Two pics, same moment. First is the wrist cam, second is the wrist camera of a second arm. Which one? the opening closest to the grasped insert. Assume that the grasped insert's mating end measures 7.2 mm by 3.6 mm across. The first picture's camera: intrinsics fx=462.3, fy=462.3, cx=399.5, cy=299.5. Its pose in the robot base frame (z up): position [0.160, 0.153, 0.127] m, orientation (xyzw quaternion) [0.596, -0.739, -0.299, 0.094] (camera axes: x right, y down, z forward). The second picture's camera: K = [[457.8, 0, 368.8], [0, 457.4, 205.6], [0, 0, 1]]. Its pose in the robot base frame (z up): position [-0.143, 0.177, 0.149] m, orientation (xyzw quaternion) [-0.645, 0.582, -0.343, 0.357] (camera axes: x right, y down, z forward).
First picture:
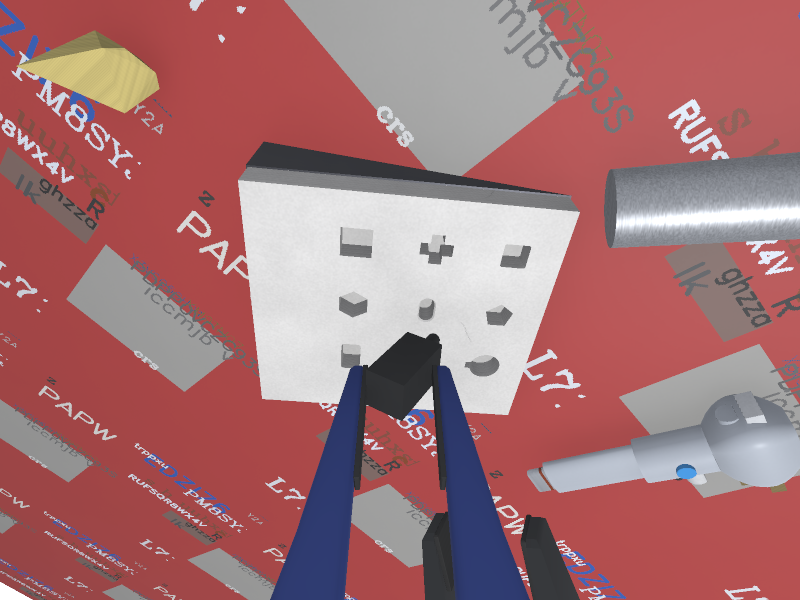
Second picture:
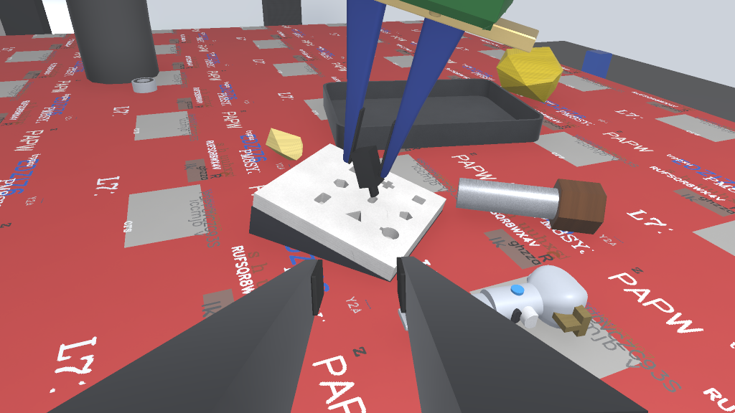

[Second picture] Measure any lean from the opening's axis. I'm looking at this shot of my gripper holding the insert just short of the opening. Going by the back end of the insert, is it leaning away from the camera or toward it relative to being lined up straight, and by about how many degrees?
Away from the camera, 14°

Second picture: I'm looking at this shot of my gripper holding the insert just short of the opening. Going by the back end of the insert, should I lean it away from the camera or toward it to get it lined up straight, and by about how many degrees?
Toward the camera, 14°

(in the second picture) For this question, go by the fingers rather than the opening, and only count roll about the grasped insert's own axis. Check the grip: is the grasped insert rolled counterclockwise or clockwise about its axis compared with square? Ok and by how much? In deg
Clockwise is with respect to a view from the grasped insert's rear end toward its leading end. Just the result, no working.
clockwise, 3 degrees

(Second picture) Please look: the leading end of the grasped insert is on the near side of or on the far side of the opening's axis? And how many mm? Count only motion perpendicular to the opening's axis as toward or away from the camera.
near side, 7 mm

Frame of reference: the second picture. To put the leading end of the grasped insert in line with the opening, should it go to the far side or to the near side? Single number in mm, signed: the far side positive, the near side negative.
7

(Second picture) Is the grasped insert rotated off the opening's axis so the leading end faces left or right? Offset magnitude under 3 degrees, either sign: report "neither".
right

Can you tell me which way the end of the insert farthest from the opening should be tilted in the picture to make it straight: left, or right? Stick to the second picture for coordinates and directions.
Right

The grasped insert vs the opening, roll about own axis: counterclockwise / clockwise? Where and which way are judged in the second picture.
counterclockwise

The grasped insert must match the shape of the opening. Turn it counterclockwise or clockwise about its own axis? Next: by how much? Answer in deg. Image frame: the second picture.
clockwise, 5 degrees

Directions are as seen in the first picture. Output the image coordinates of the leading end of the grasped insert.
(434, 343)

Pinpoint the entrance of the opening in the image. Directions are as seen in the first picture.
(426, 310)

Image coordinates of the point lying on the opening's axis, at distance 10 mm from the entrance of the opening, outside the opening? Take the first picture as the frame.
(428, 332)

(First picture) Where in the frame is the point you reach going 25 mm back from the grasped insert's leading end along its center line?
(387, 391)

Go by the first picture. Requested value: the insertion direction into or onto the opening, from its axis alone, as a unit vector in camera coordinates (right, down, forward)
[0.00, -0.59, 0.81]

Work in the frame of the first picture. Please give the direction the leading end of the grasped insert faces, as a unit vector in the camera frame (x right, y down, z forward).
[0.52, -0.41, 0.75]

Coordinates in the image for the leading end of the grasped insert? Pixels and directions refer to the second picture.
(374, 195)

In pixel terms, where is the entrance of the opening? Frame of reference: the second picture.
(372, 199)

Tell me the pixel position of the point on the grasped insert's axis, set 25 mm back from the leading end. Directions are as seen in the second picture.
(364, 152)

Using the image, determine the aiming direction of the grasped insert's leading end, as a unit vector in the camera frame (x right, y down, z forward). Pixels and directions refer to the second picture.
[0.24, 0.92, 0.32]

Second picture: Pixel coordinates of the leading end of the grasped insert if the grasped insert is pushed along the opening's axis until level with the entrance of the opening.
(371, 205)

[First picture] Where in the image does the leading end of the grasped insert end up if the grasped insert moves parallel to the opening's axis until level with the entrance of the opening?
(432, 326)

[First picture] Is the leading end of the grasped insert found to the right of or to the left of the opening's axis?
right

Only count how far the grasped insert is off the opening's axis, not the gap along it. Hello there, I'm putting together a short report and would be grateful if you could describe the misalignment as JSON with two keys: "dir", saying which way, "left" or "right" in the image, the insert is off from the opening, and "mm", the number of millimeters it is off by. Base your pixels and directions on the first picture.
{"dir": "right", "mm": 1}
